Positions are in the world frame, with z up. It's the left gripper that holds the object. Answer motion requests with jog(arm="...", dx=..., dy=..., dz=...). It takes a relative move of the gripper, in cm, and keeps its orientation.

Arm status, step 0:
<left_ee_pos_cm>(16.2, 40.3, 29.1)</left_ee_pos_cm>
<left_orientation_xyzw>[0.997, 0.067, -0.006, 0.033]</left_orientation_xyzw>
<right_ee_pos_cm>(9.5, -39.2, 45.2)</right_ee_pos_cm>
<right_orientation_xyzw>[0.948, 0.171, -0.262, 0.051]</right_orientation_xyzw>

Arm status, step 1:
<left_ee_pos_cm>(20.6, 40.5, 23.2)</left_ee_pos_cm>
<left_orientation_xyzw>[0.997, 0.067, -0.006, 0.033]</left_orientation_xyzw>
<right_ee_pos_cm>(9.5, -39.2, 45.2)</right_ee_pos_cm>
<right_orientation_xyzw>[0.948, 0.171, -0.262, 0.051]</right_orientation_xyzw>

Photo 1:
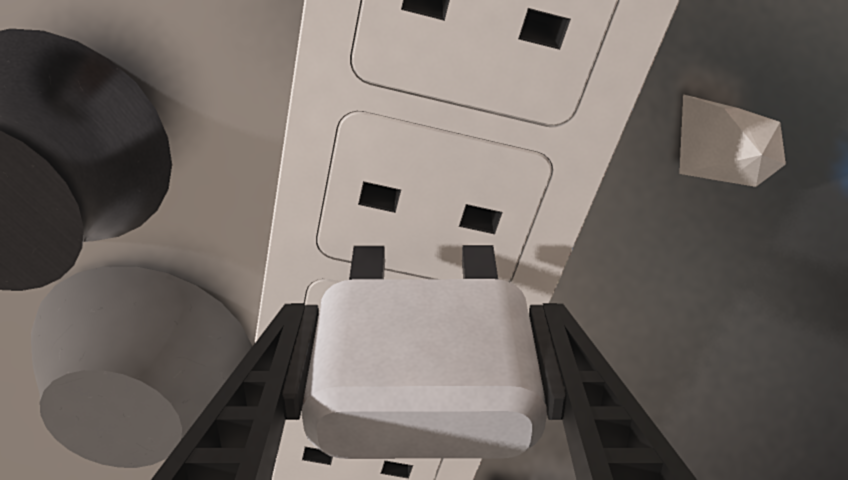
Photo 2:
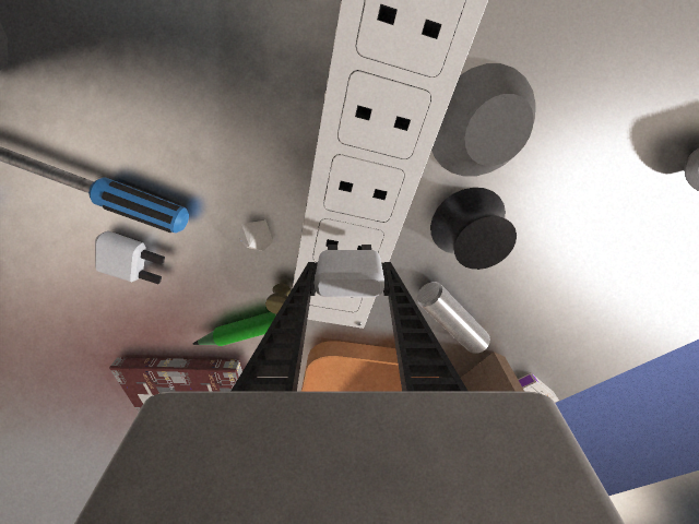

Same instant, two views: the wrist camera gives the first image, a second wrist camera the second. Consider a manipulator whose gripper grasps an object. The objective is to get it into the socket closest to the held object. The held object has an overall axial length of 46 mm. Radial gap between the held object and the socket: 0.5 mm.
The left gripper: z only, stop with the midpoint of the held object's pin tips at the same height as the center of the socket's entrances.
jog(arm="left", dx=0.0, dy=0.0, dz=-0.9)
